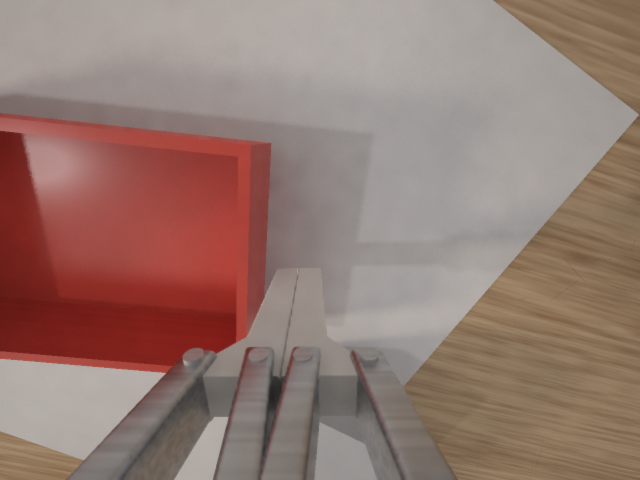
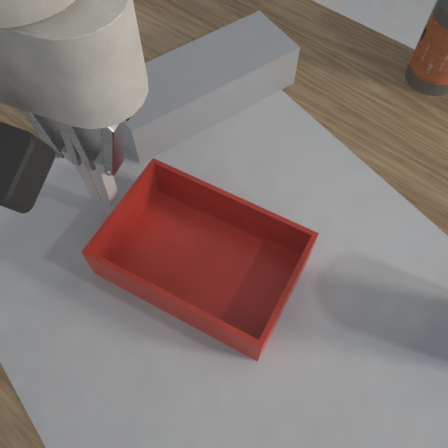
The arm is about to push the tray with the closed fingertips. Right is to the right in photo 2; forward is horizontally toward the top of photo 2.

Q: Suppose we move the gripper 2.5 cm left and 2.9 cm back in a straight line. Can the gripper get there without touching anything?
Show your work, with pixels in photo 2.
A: Path of the gripper's tip: (105, 195) to (67, 227)
Height above the table: 2.9 cm to 2.9 cm
Nothing is in the way.
Answer: Yes.
